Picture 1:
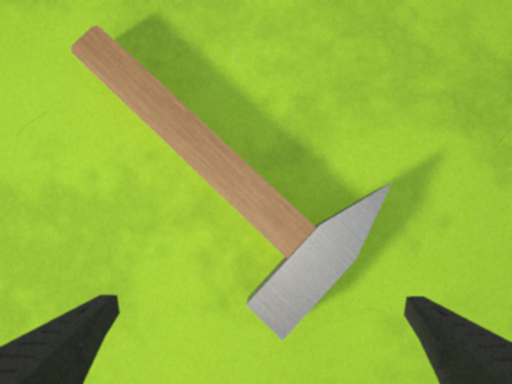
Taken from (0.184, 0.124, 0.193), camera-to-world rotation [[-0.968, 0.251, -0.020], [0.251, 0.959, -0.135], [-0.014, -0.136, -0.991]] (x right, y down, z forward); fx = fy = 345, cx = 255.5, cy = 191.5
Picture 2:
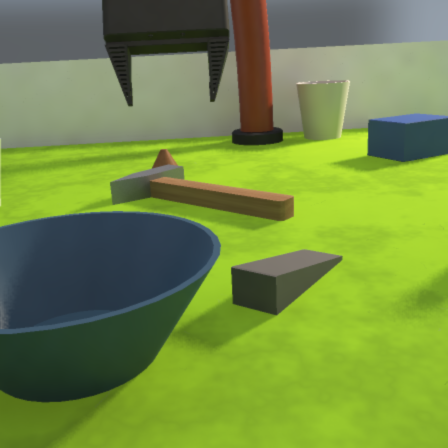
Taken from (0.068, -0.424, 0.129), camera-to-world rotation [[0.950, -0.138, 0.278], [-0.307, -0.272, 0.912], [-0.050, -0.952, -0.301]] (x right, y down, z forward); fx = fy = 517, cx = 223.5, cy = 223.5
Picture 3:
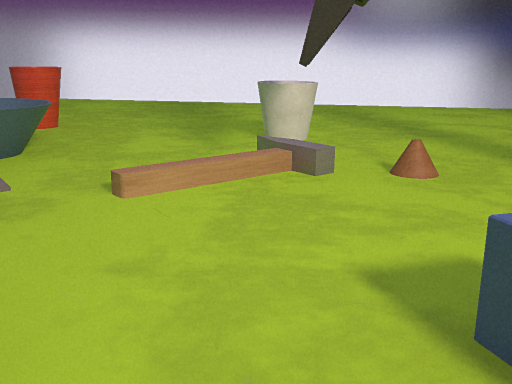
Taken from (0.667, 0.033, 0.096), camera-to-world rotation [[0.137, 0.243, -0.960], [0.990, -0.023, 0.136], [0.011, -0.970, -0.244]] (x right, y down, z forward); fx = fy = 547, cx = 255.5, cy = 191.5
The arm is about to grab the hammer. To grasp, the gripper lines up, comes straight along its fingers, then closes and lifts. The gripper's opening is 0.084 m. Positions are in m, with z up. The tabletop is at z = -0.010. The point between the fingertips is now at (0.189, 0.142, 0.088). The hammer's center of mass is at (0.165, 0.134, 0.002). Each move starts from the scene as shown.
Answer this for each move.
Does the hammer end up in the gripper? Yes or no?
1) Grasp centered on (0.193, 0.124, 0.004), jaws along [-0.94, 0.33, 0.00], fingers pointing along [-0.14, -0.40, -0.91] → No
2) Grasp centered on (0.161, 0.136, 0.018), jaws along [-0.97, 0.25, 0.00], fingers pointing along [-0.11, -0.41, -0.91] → No
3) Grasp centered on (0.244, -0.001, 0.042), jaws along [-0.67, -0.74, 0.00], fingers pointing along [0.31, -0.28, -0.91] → No
